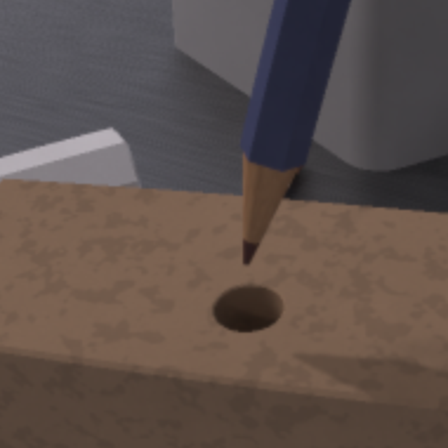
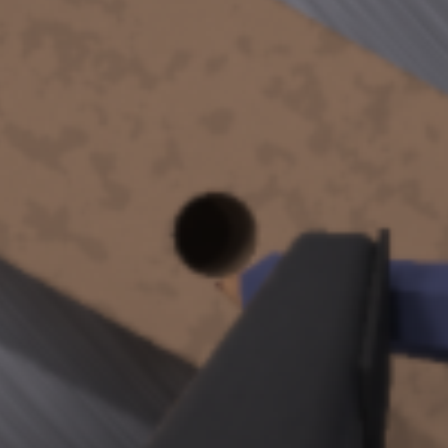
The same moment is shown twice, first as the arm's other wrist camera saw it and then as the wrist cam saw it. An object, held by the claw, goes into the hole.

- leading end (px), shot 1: [246, 263]
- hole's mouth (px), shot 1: [248, 307]
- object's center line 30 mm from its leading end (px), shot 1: [301, 42]
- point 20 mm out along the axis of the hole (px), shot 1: [235, 186]
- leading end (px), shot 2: [218, 285]
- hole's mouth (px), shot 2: [216, 235]
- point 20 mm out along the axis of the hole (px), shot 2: [229, 237]
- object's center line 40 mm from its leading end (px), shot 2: [381, 305]
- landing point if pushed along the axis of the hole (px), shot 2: [211, 281]
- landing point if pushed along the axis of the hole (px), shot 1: [254, 332]

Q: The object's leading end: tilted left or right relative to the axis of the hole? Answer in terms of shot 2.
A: left

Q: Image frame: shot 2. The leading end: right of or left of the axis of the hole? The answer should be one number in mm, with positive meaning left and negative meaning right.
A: +0.5

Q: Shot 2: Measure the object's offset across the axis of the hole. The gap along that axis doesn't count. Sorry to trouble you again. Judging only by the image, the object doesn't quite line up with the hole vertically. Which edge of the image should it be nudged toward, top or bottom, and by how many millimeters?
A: Top, 5.3 mm

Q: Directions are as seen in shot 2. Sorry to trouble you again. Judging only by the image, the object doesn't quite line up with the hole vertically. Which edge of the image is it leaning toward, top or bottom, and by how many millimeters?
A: Bottom, 5.3 mm

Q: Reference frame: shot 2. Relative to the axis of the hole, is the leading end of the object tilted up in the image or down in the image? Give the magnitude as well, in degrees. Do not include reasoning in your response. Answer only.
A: 0°

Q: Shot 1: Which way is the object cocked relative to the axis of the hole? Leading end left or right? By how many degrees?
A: left, 16°

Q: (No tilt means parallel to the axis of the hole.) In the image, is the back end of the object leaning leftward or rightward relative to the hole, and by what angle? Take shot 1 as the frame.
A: Rightward, 16°
